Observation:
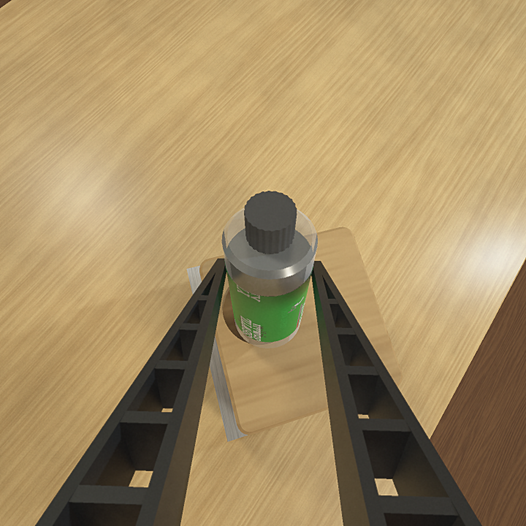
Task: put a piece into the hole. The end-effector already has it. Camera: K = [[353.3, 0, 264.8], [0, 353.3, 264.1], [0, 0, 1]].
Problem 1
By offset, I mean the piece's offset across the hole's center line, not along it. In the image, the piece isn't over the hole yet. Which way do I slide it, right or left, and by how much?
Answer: Left, 3.5 mm
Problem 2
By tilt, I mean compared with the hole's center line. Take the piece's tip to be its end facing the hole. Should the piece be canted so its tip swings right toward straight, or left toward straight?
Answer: Left
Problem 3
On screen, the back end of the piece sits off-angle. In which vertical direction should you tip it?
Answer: Down
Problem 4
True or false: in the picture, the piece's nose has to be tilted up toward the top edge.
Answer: True
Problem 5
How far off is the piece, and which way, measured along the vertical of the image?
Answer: 6.3 mm toward the bottom
